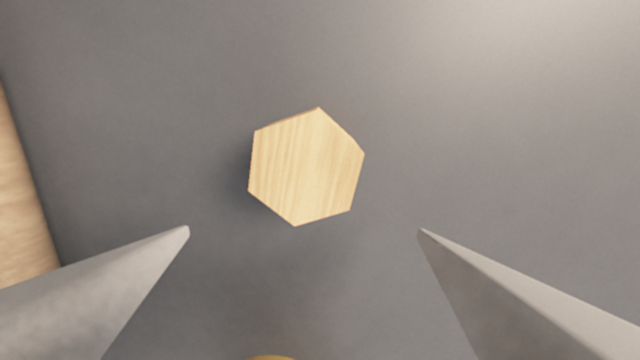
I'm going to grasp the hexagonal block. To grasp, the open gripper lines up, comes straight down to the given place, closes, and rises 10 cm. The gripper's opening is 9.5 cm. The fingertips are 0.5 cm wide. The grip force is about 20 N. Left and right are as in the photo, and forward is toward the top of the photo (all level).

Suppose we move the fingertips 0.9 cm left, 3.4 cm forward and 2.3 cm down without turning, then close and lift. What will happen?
It's held firmly, and lifts cleanly.

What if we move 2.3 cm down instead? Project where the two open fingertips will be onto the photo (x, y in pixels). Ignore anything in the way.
[213, 206] and [399, 208]

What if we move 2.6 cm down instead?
[215, 204] and [398, 206]
